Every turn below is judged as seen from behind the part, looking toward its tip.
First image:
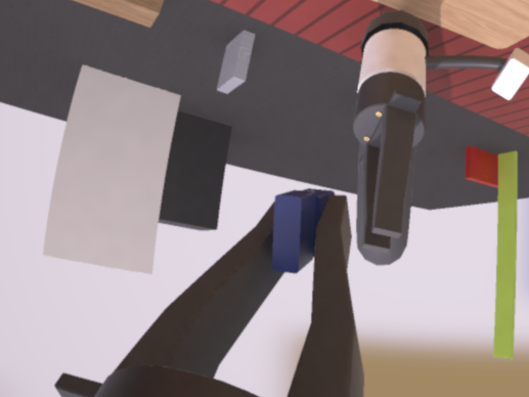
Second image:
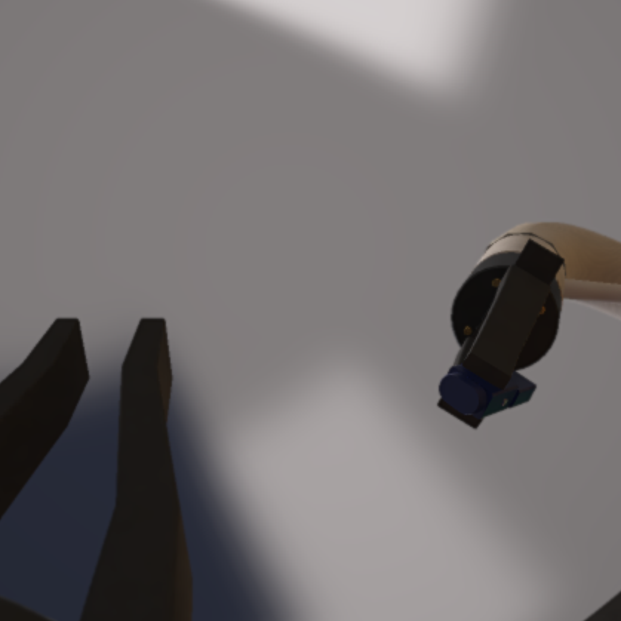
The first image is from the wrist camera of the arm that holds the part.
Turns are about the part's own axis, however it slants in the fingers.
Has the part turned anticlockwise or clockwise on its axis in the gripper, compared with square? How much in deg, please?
clockwise, 6°
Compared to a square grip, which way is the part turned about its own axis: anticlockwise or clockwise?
clockwise
